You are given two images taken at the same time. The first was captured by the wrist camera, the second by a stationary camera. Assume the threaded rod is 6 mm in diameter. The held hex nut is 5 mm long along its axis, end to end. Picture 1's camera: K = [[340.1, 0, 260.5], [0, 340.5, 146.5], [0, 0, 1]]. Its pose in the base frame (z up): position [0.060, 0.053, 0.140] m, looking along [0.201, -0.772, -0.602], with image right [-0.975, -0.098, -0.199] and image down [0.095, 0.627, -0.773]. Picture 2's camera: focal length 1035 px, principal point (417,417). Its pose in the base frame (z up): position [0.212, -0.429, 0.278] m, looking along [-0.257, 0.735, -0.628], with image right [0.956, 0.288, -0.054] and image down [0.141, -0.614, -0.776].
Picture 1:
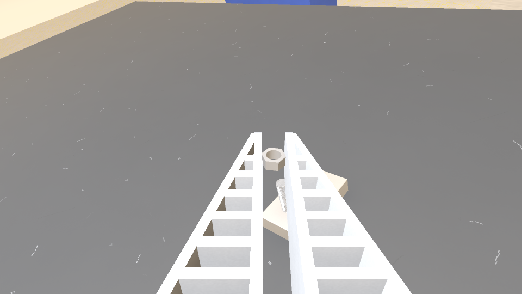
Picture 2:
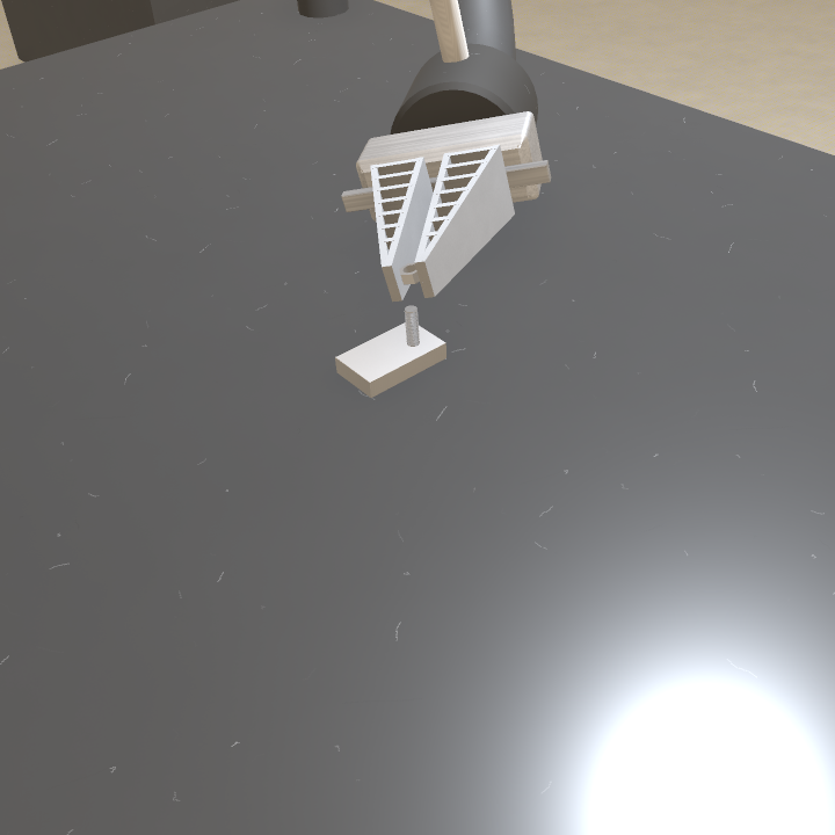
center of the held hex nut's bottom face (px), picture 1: (273,163)
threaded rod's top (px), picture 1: (281,182)
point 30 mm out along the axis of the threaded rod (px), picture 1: (270,132)
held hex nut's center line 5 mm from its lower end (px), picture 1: (273,155)
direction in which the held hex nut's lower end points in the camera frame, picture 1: [0.00, 0.79, 0.61]
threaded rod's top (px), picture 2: (410,308)
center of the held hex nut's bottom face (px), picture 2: (413,278)
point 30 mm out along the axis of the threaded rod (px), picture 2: (406,249)
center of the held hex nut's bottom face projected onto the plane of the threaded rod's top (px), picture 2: (415,306)
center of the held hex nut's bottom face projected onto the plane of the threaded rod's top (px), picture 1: (278,186)
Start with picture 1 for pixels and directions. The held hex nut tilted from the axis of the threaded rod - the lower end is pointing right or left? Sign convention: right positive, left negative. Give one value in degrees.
-11
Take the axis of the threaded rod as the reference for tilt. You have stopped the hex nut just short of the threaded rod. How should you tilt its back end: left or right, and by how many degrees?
Left, 11°
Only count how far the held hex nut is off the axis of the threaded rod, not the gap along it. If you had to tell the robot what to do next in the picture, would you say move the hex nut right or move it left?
I'd say move it right.
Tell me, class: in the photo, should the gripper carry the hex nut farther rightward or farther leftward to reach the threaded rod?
It should carry it farther rightward.
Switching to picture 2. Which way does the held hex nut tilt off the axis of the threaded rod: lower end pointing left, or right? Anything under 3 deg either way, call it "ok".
right
